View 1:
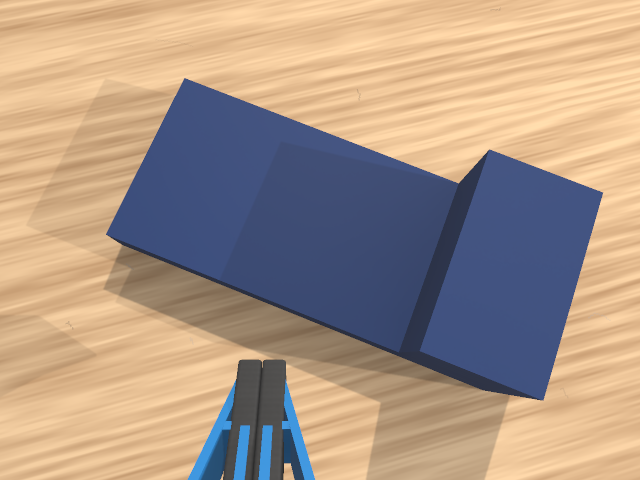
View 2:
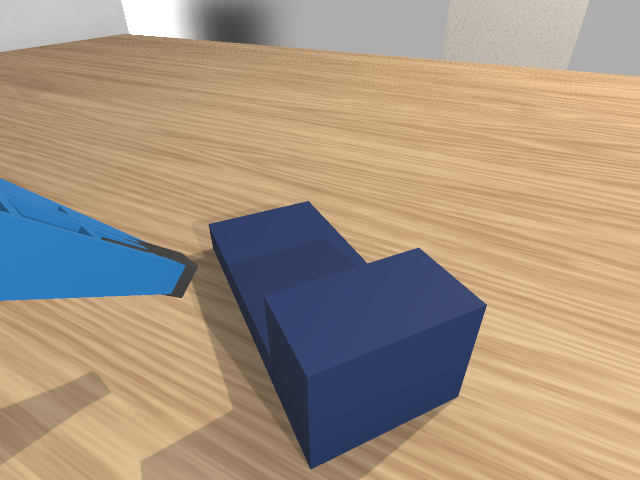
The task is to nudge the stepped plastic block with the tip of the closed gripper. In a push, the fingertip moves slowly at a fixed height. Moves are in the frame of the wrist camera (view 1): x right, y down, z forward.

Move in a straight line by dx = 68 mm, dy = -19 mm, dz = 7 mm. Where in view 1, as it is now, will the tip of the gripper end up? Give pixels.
[507, 302]

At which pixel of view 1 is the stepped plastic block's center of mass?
[378, 245]

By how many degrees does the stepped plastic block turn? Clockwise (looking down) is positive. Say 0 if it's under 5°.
-30

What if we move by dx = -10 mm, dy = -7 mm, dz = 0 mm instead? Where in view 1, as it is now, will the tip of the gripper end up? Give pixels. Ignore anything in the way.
[224, 351]

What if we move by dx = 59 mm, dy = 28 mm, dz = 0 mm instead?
[482, 478]
